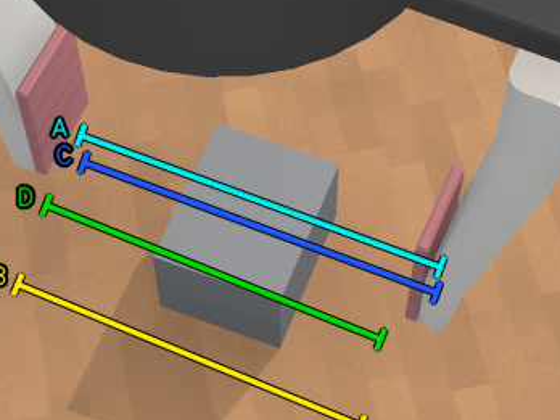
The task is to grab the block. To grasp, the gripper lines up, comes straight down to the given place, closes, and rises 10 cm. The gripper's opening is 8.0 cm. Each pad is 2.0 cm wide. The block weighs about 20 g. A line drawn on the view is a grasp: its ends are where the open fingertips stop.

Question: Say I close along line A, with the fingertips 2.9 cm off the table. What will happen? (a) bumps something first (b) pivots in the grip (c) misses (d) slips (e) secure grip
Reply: c
